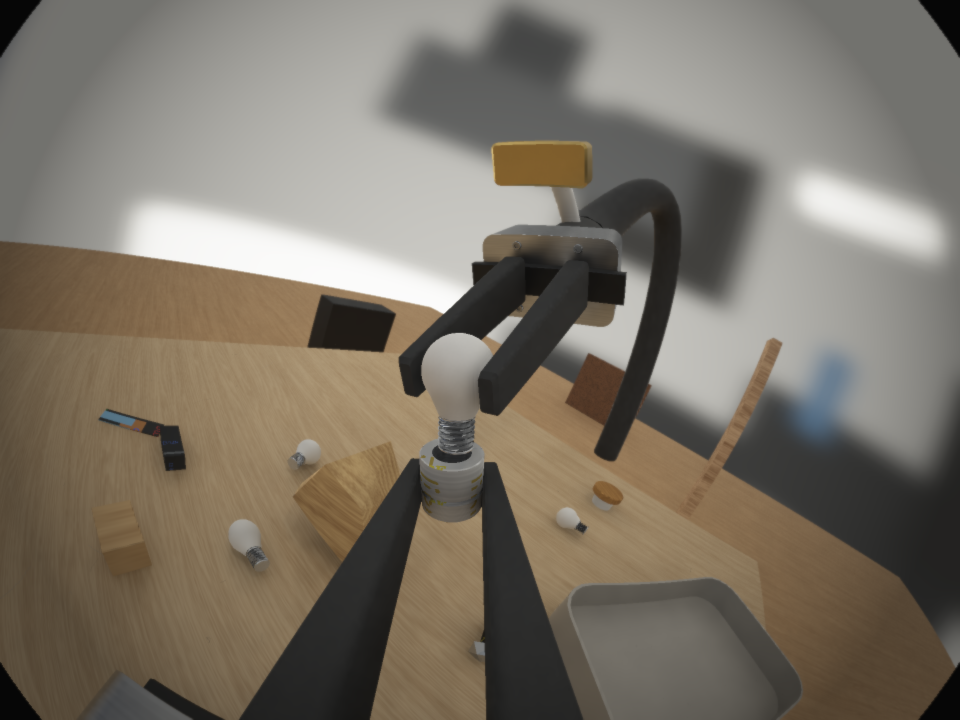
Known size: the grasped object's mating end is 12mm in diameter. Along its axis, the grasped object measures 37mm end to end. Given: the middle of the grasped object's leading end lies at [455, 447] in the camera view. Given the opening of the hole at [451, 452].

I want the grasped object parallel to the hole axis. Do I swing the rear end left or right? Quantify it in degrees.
left, 1.2 degrees

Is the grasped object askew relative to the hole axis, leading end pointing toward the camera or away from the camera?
toward

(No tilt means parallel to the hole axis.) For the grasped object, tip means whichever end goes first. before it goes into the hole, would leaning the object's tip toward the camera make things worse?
yes

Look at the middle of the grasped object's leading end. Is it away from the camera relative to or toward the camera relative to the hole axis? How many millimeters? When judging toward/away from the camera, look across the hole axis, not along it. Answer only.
toward, 2.0 mm

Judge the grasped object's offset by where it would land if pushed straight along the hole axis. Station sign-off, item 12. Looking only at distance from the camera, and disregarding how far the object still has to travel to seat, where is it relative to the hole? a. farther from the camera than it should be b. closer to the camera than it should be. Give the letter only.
b

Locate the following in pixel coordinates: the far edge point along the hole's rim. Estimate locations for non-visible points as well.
[452, 442]

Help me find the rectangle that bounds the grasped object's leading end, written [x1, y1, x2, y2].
[438, 439, 473, 455]

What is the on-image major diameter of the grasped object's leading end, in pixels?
35 px

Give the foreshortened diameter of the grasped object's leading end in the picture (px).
16 px

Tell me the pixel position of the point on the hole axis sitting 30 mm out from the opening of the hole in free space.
[452, 367]

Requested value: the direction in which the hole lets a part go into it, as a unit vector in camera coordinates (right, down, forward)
[-0.04, 0.96, 0.28]

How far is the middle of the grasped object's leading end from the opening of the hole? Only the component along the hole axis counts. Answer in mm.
3.3 mm

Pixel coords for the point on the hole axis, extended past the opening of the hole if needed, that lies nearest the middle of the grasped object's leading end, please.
[451, 443]

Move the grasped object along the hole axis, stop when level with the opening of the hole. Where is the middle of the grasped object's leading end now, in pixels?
[455, 455]

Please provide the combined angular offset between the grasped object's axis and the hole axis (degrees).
3.4 degrees
